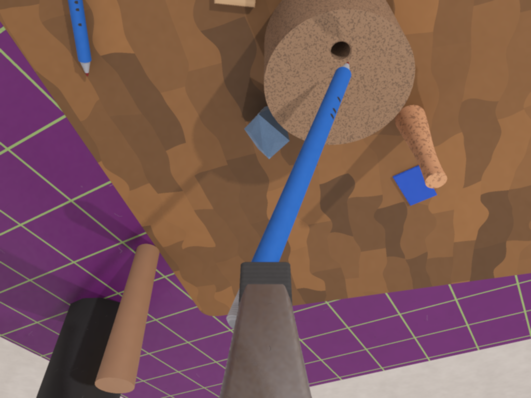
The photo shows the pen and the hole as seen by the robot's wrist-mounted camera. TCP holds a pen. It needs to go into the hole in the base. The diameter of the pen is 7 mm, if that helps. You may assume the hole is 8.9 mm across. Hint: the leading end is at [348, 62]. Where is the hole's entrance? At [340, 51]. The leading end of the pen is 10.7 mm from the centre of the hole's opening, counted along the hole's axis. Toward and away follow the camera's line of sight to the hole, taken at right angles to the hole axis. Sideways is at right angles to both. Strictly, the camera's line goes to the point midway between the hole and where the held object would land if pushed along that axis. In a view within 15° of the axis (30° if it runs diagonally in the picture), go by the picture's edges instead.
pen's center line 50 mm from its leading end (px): [319, 129]
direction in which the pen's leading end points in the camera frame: [0.33, -0.69, 0.64]

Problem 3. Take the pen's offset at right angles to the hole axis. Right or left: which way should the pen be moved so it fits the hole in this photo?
left

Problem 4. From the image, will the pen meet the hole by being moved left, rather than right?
Yes

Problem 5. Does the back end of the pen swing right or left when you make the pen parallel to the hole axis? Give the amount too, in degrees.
right, 19°
